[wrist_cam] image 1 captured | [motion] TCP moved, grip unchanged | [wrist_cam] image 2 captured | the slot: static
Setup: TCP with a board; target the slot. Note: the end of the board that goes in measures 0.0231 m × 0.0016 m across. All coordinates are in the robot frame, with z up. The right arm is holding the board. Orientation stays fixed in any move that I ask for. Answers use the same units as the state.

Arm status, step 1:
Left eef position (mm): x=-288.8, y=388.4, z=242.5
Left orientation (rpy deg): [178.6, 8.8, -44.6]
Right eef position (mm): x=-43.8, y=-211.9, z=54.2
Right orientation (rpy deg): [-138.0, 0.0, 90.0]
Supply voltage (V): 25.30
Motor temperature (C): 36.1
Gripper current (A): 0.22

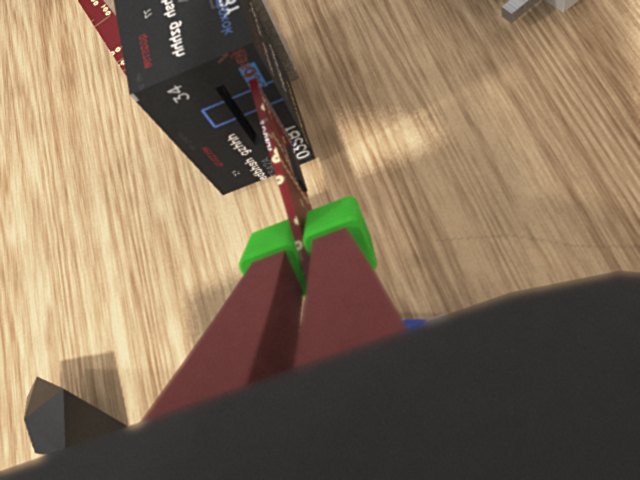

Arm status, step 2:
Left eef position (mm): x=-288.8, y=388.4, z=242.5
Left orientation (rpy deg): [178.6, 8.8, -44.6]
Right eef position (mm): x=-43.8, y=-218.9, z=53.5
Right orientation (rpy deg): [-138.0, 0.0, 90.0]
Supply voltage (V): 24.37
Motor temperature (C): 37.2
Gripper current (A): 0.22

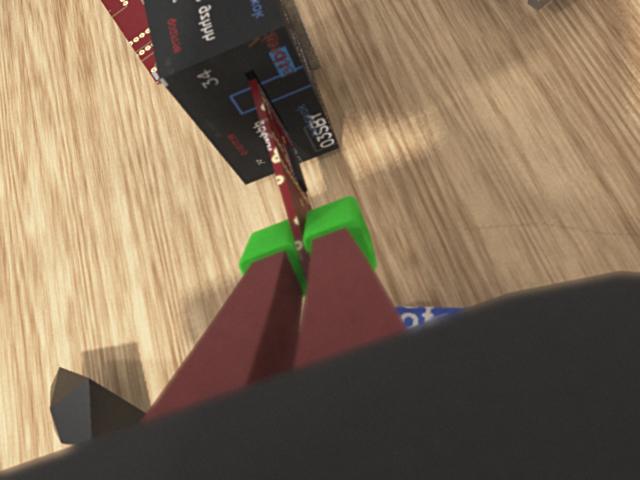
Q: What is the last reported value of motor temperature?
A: 37.2 C

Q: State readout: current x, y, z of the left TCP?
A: x=-288.8, y=388.4, z=242.5
